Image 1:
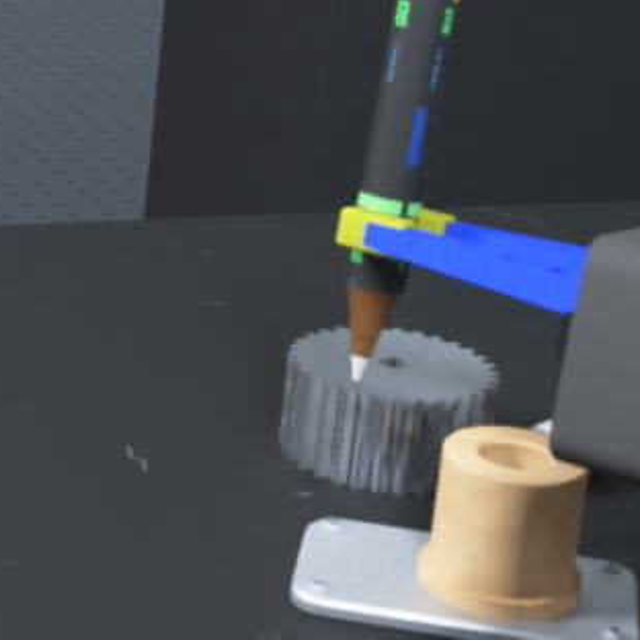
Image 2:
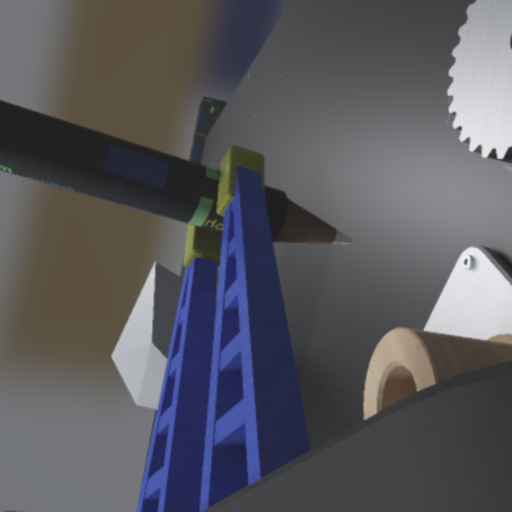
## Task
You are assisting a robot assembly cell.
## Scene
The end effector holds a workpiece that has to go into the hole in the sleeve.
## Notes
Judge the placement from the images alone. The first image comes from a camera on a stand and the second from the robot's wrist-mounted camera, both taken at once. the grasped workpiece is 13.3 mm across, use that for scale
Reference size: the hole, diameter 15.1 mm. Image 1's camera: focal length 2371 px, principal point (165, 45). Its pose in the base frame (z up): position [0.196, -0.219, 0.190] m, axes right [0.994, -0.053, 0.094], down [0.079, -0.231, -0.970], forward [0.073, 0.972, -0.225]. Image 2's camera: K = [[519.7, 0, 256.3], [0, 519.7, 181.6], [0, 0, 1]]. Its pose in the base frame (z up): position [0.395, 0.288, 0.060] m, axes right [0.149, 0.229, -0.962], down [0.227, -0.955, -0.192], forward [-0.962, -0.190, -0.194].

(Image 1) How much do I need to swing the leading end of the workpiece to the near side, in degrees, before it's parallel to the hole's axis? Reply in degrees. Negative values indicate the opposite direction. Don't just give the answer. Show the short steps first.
If it were straight, the workpiece would be seen about 70° from end-on
It's seen about 78° from end-on
Its rear end leans 78 - 70 = 8° to the far side, so its leading end points to the near side
So: -8
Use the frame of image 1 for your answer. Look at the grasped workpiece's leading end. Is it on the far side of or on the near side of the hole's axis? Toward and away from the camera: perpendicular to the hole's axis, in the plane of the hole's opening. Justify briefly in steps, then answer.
Image 1: leading end at (356, 379), hole at (516, 454)
Image 2: leading end at (350, 241), hole at (396, 405)
Let g be the gap along the axis, d the offset away from image 1's camera, and s the offset to the right in image 1
s ≈ -35.0 mm
In image 1 it looks 10.1 mm out along the axis: 0.93 g + 0.37 d + 0.01 s = 10.1
In image 2 it looks -35.7 mm across the axis (down is positive): -0.7 d + 0.71 s = -35.7
Solving: g = 5.1 mm, d = 15.5 mm
So: far side
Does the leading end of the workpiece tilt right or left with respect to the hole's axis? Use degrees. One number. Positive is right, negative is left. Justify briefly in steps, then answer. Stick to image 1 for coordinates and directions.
Leading end at (356, 379)
50 mm back along its center line: (399, 151)
If it were straight, that would be at (383, 155)
The difference has a component of 14.2 px right
At about 4.76 px/mm, that's 14.2 / 4.76 = 3.0 mm
Its rear end leans asin(3.0 / 50) = 3° that way, so its leading end points left
So: -3
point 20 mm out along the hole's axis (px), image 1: (528, 363)
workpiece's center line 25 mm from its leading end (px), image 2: (257, 213)
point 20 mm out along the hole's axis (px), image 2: (300, 393)
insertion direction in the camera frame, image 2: [0.96, 0.19, 0.19]
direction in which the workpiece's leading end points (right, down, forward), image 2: [0.91, 0.29, 0.30]
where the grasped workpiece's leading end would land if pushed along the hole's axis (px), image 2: (370, 244)
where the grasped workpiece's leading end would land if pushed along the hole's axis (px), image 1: (353, 402)
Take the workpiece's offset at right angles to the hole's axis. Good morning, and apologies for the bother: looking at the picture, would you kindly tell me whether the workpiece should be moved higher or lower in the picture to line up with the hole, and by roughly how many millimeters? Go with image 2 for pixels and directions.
Lower, by 33.0 mm
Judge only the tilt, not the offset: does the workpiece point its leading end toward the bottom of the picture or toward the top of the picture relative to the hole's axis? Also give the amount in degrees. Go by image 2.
5° down
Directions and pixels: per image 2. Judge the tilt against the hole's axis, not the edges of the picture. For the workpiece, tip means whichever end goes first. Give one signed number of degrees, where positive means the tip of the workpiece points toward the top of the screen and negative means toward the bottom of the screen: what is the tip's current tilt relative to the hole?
-5
